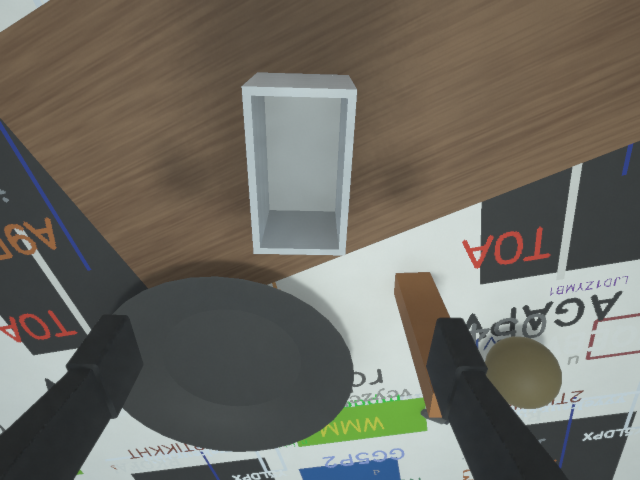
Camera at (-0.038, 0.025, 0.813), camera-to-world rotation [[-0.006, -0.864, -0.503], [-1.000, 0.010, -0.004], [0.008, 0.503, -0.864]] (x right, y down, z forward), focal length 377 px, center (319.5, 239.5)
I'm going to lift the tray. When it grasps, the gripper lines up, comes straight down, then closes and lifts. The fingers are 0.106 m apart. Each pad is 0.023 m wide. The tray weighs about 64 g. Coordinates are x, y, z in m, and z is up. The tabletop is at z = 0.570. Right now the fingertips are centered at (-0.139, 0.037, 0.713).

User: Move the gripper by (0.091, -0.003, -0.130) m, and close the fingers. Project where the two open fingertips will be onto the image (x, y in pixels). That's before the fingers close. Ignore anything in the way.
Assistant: (199, 38) and (396, 42)

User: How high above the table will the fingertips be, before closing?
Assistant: 0.013 m

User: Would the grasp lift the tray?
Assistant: No.
